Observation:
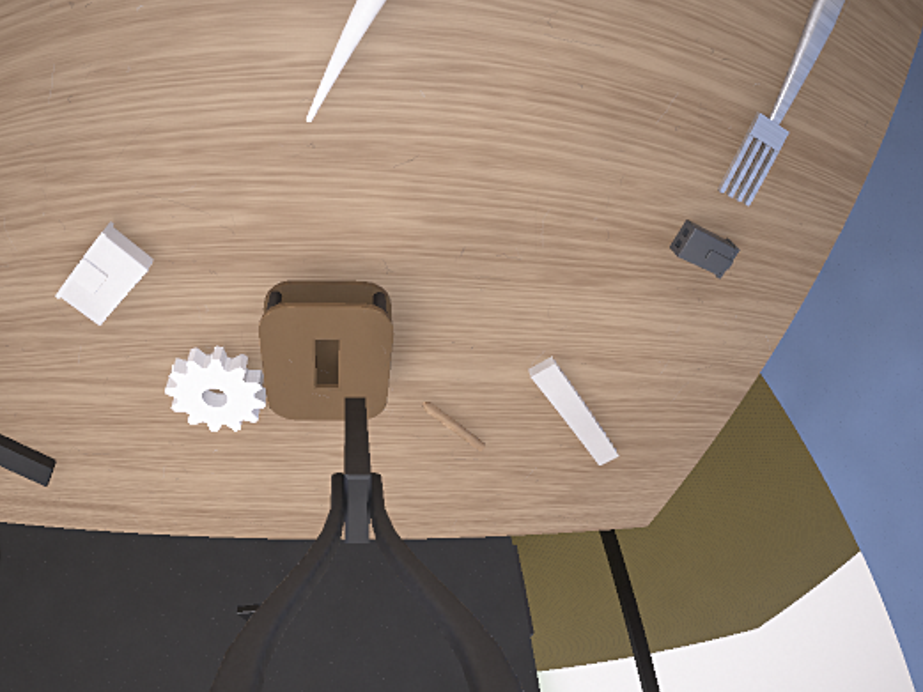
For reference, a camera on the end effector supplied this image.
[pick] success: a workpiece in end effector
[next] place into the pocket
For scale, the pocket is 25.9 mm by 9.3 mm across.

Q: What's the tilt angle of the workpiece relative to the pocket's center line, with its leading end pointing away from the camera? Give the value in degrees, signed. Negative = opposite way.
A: 21
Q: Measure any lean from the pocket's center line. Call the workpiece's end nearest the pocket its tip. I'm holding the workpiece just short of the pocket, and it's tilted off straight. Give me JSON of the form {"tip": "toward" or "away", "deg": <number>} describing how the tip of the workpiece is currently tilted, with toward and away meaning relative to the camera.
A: {"tip": "away", "deg": 21}
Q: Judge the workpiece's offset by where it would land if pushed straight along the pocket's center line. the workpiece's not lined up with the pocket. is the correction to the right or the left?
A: to the left
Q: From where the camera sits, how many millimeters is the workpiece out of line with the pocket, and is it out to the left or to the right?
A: 10.8 mm, to the right
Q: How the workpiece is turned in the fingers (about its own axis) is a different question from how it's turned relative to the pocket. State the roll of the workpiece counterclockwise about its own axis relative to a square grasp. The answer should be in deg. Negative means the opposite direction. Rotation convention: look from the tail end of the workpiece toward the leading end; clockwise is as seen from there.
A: 0
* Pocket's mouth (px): (327,366)
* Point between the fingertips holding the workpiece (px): (356,478)
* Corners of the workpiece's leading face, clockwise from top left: (347,398), (362,398), (360,452), (346,452)
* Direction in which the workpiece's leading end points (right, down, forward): [-0.09, -0.46, 0.89]
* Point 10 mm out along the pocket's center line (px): (326,383)
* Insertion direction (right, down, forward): [-0.07, -0.74, 0.67]
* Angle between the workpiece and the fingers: 0 deg
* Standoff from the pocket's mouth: 32.2 mm
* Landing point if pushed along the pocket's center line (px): (353,366)
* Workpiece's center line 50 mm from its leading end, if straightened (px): (356,550)
